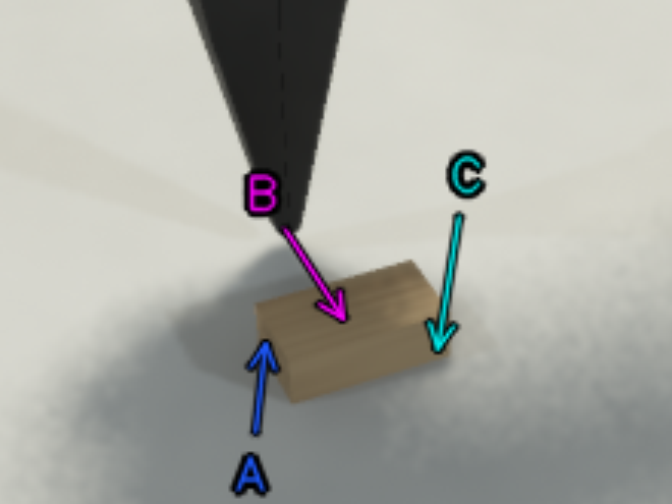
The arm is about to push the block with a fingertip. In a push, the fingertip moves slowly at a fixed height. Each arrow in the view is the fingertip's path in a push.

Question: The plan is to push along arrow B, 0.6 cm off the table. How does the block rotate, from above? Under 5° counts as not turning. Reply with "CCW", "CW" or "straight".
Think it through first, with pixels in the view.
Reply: The push goes from (285, 229) to (342, 318).
In the view, it goes mostly down.
The center of mass is at (353, 330).
The push's line passes through the center of mass.
Pushing down, through the center of mass, slides it with almost no turn.
Answer: straight
